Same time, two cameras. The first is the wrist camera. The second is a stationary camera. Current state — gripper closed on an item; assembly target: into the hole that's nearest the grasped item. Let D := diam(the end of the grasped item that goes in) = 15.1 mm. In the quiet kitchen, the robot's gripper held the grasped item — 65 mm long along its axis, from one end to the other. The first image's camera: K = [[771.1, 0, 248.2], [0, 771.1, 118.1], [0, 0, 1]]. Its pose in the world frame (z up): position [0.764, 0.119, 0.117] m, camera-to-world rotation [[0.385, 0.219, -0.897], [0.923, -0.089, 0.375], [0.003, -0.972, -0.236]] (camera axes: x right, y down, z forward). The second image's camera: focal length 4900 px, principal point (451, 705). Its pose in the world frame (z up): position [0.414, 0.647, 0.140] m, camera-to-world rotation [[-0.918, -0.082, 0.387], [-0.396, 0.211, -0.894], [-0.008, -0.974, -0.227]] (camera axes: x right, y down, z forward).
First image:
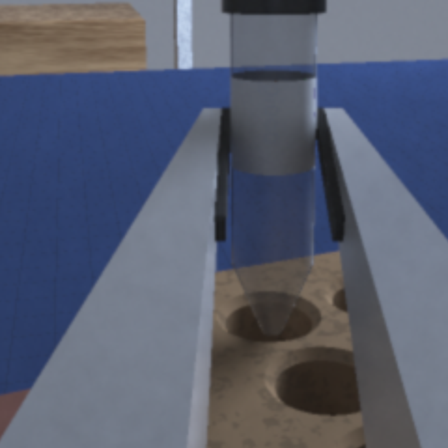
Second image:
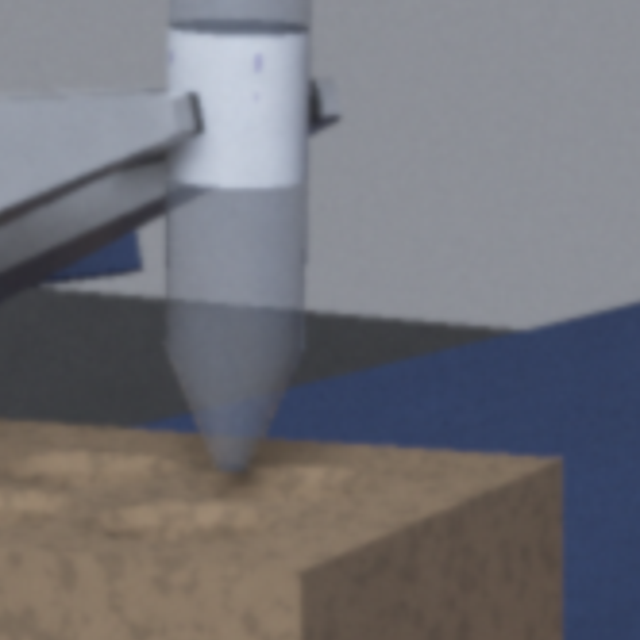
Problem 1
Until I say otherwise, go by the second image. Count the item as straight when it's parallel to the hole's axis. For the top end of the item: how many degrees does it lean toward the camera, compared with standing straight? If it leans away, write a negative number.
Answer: +2°
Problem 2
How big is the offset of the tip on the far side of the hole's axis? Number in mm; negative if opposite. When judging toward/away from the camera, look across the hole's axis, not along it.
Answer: 5
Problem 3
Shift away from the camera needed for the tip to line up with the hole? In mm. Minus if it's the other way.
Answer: -5
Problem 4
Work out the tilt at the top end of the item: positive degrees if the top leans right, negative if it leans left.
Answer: +2°
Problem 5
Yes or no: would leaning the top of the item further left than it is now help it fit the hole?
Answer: yes
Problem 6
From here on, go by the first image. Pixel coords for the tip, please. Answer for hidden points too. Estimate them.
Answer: (271, 330)
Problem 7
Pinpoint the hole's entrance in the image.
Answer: (268, 315)
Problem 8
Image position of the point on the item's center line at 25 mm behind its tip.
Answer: (272, 202)
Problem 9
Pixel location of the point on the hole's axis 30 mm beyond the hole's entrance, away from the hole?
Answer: (270, 169)
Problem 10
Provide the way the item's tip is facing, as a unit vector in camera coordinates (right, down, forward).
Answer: [0.00, 0.98, 0.19]
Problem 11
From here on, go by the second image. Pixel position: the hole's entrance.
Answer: (282, 483)
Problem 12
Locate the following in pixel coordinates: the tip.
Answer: (232, 467)
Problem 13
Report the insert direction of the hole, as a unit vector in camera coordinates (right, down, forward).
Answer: [0.01, 0.97, 0.23]
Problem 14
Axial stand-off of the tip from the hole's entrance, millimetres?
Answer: 1 mm
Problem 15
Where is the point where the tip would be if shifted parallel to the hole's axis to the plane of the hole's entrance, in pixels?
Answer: (232, 475)
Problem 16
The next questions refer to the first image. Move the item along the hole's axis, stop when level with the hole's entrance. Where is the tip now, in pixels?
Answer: (271, 334)
